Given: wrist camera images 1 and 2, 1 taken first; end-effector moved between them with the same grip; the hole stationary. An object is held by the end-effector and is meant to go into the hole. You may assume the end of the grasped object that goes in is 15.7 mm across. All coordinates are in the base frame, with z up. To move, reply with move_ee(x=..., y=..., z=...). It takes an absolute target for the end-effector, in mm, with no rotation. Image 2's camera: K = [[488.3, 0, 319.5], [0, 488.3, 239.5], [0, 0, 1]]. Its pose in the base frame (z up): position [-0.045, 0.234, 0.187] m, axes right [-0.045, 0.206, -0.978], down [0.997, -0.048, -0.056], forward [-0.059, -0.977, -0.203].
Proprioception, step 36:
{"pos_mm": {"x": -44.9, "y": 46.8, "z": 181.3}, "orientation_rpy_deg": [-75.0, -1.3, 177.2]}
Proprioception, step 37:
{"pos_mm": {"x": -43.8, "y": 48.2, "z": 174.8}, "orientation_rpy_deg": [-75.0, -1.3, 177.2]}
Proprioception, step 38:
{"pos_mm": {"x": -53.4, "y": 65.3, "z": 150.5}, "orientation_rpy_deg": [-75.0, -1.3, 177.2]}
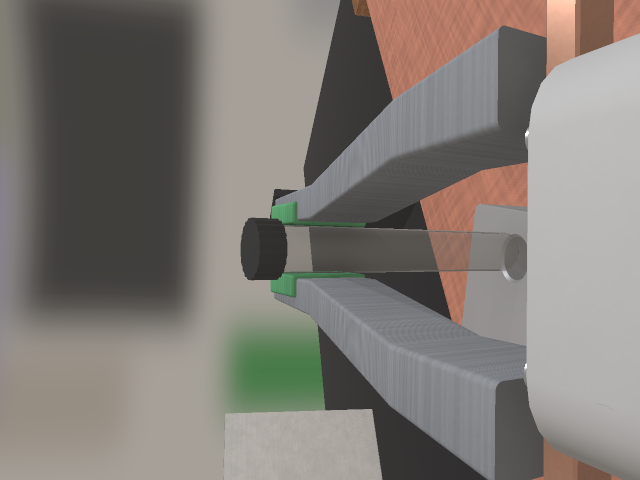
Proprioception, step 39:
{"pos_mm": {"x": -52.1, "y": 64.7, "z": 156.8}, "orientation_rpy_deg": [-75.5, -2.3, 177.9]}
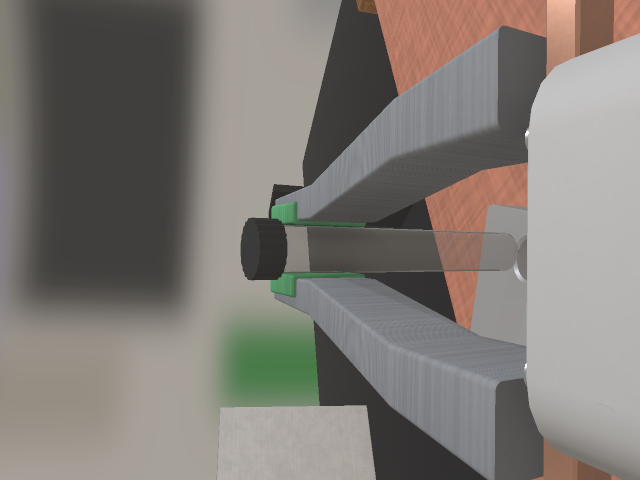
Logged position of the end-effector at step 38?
{"x": -53.4, "y": 65.3, "z": 150.5}
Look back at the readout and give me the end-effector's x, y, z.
{"x": -52.1, "y": 64.7, "z": 156.8}
